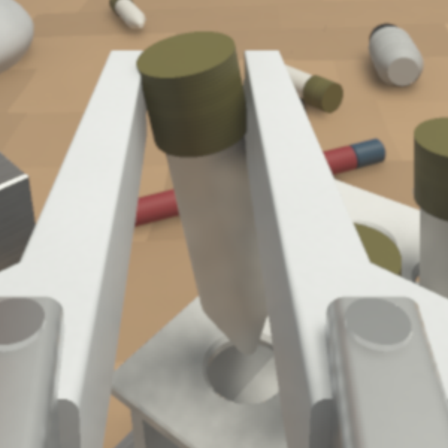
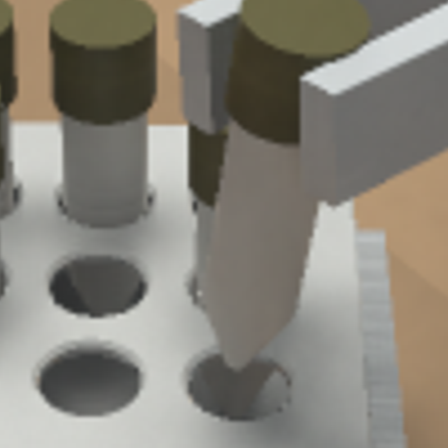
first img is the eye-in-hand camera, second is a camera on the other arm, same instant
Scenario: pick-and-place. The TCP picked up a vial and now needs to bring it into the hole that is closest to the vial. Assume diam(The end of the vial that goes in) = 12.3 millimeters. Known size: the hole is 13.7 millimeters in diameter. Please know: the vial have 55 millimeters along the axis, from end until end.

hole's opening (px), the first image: [246, 365]
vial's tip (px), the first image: [248, 347]
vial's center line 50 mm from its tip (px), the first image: [192, 85]
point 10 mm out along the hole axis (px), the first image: [243, 316]
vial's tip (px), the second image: [236, 360]
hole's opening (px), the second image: [239, 380]
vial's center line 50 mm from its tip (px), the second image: [297, 54]
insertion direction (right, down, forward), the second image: [0.00, 0.79, 0.61]
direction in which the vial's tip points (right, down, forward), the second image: [-0.10, 0.74, 0.66]
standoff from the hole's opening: 0.34 cm
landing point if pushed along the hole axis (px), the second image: [235, 379]
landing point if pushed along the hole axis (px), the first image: [249, 363]

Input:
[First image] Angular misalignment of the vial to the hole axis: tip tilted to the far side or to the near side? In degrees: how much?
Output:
far side, 3°

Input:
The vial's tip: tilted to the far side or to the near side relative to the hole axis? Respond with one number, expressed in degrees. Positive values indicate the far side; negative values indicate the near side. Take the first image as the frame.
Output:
3

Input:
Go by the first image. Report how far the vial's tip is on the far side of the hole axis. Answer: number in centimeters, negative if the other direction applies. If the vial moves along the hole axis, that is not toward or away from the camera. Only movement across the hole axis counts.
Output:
0.03

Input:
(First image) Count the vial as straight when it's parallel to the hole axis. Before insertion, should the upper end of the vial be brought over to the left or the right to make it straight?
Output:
right

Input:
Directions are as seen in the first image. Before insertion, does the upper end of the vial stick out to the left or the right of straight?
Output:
left

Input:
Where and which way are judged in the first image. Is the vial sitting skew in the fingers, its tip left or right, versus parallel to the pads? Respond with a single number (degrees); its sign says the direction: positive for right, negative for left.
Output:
11
